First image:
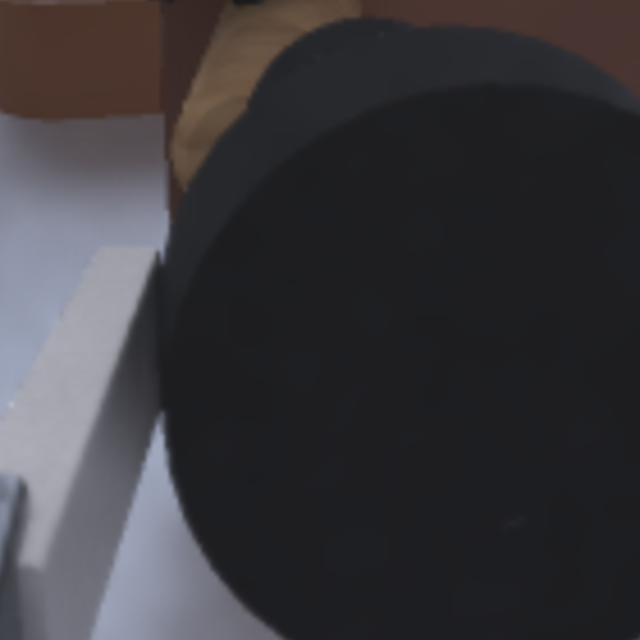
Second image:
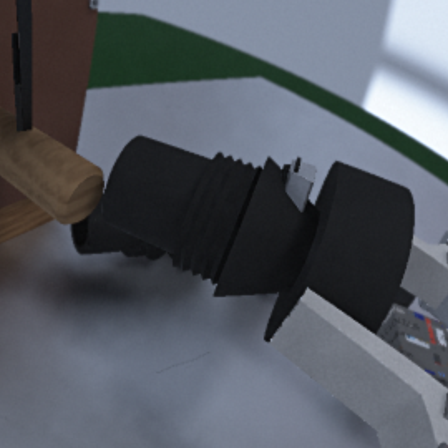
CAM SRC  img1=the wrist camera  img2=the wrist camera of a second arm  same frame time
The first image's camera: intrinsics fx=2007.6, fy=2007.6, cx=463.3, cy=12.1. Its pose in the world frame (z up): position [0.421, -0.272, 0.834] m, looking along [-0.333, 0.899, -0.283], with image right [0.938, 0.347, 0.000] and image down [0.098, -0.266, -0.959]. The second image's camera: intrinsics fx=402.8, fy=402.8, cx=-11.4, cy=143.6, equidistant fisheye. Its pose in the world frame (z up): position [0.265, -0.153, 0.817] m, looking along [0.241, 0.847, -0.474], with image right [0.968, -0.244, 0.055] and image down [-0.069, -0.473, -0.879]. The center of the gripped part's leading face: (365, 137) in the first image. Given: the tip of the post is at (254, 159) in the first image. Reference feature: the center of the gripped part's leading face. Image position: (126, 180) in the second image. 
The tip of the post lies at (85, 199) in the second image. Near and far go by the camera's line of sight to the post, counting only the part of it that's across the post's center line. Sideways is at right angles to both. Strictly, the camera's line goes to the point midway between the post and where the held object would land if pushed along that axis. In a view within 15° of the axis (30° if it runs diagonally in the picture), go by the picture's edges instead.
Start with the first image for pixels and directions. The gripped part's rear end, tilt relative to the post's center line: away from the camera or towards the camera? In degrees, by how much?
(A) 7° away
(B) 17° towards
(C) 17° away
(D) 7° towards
D
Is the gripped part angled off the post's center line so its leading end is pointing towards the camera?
no
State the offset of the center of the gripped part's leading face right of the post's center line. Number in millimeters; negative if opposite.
12.2
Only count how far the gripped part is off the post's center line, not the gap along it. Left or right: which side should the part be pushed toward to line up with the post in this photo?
left
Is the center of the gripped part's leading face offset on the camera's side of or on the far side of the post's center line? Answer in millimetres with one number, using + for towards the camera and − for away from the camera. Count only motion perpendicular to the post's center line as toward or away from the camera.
7.1
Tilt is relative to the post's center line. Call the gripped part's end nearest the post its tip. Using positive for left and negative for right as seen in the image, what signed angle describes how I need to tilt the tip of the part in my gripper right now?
-8°
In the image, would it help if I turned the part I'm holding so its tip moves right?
Yes
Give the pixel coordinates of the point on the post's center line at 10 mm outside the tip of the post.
(246, 190)
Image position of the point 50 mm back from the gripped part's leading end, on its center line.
(429, 274)
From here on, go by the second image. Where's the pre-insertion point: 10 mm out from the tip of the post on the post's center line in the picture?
(110, 216)
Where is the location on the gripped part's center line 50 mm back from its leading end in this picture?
(279, 242)
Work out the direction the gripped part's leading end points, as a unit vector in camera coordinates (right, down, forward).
[-0.70, -0.30, 0.65]
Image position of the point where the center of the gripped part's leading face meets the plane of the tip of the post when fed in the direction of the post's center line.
(117, 174)
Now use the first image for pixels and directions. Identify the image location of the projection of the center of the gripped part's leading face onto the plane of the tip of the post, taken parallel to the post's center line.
(367, 126)
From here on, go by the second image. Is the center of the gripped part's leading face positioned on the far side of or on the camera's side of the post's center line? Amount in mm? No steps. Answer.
far side, 8.2 mm
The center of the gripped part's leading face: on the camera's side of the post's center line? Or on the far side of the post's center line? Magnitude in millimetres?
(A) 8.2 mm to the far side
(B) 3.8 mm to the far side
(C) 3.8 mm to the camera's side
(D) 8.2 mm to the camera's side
A
